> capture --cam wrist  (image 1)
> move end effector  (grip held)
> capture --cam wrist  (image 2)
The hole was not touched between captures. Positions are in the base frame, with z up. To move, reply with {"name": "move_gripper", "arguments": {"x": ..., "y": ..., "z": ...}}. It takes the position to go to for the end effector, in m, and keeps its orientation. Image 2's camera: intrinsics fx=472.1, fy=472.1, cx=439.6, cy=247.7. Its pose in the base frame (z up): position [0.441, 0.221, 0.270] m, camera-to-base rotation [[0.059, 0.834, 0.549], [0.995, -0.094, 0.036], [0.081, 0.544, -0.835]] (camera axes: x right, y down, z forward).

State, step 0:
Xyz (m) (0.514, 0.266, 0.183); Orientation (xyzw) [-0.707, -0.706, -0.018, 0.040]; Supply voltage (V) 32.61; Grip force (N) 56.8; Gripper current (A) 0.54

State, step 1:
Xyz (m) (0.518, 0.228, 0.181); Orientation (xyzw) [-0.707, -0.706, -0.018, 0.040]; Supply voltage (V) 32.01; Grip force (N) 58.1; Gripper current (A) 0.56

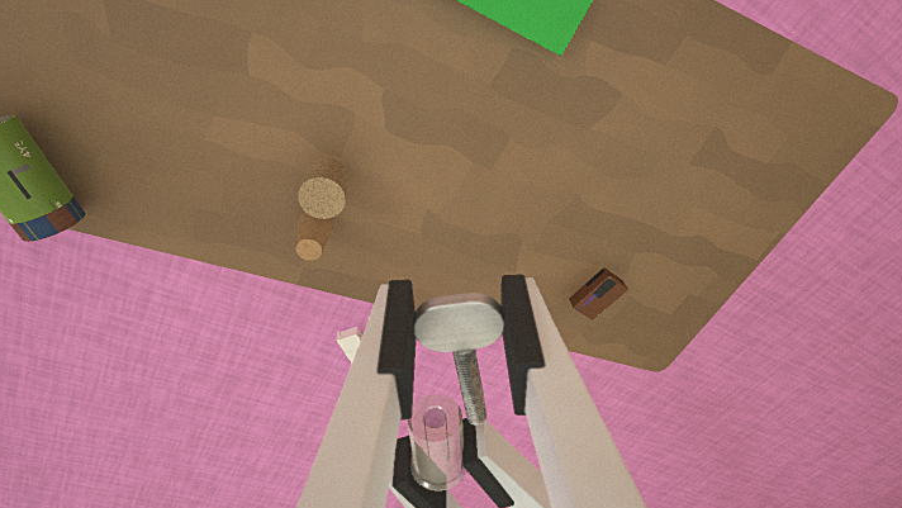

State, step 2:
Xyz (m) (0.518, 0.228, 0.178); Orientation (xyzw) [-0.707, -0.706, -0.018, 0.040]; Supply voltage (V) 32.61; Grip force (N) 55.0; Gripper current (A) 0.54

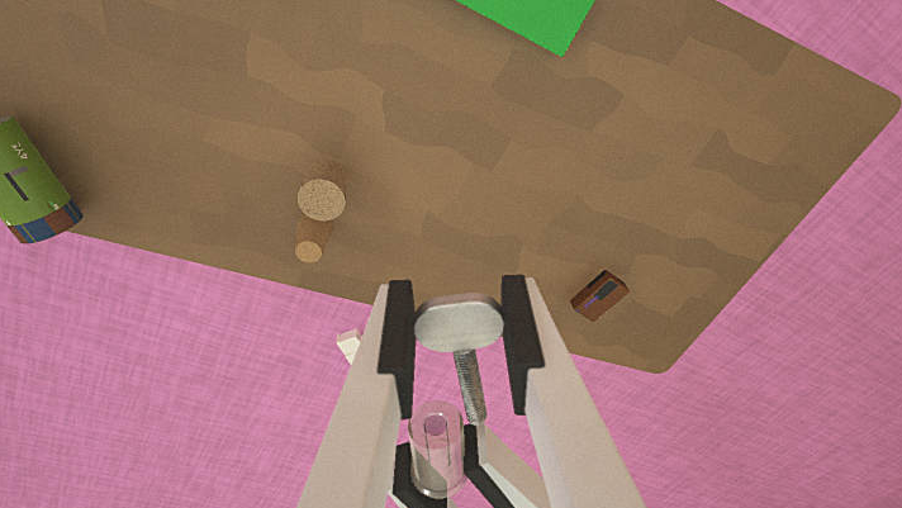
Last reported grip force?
55.0 N
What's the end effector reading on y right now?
0.228 m
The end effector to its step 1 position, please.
{"name": "move_gripper", "arguments": {"x": 0.518, "y": 0.228, "z": 0.181}}
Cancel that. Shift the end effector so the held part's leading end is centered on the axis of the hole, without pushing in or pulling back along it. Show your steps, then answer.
Now at (0.518, 0.228, 0.178)
Move by (0.000, -0.012, 0.000)
x: 0.518 + 0.000 = 0.518
y: 0.228 - 0.012 = 0.216
z: 0.178 + 0.000 = 0.178
Final answer: {"name": "move_gripper", "arguments": {"x": 0.518, "y": 0.216, "z": 0.178}}
